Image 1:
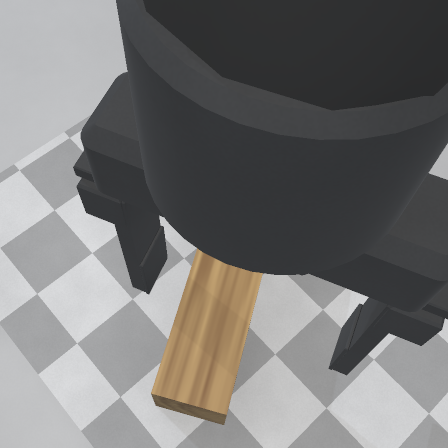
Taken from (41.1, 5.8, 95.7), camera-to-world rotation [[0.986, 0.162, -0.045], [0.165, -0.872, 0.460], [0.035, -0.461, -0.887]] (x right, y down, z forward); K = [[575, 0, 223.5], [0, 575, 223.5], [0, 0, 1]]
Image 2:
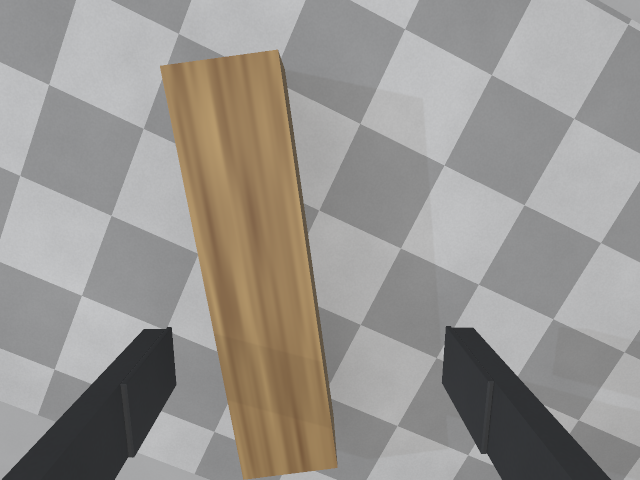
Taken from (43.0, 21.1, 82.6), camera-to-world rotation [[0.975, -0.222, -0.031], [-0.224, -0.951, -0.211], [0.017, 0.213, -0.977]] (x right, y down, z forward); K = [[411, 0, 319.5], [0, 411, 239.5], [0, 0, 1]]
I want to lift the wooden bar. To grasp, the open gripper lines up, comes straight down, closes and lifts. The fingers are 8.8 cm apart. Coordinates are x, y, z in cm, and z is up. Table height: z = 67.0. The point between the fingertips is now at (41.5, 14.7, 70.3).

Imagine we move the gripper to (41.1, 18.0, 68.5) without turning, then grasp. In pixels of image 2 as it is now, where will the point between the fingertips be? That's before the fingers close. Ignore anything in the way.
(278, 252)

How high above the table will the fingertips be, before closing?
1.5 cm

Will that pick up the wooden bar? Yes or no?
Yes

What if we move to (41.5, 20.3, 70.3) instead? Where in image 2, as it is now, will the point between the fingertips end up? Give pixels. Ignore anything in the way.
(267, 190)

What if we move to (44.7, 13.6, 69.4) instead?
(406, 353)

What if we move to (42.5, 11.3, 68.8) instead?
(357, 409)
